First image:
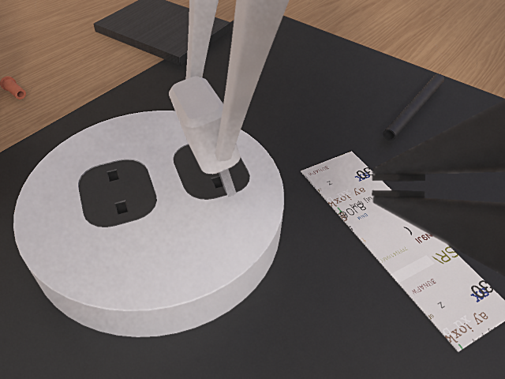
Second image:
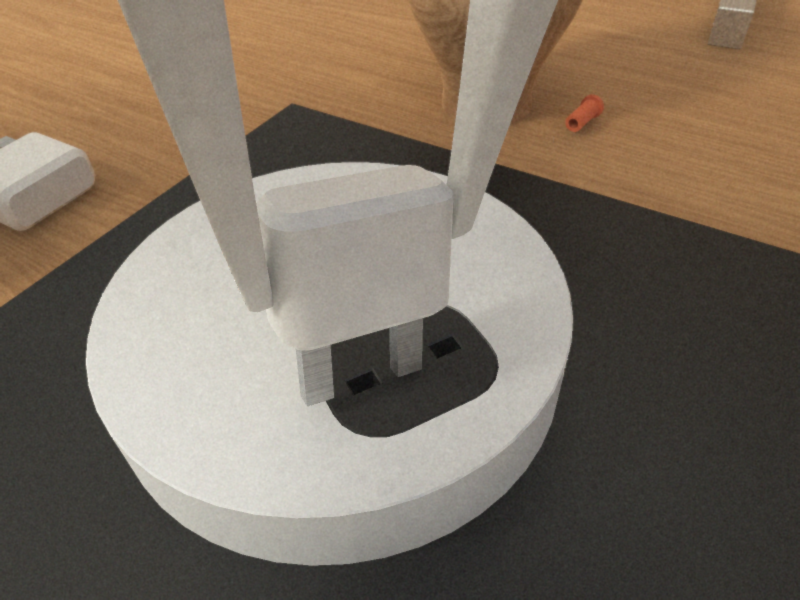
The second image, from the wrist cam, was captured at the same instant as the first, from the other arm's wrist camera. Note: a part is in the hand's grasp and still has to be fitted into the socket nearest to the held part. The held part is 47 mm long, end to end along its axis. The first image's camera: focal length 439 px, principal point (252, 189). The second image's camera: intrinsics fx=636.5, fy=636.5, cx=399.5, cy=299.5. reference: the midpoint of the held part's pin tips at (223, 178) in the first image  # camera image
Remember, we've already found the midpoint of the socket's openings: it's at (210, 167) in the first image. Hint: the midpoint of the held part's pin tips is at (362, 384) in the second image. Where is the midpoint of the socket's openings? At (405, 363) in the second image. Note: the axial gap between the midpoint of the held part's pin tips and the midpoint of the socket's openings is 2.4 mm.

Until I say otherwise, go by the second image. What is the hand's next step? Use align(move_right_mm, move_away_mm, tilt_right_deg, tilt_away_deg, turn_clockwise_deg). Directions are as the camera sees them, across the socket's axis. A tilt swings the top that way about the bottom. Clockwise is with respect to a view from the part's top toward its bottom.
align(10.1, 6.9, -3, -14, 0)
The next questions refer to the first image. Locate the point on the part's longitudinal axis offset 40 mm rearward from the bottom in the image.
(199, 110)
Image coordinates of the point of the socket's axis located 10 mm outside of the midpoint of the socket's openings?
(210, 152)
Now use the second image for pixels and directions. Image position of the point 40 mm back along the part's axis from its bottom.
(356, 221)
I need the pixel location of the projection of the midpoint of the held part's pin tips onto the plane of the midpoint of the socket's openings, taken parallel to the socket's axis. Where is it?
(363, 390)
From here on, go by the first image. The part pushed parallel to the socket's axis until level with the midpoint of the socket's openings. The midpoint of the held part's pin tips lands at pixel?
(223, 182)
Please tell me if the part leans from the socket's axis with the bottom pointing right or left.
Right
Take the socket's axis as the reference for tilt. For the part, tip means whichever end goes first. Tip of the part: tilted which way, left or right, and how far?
13° to the right
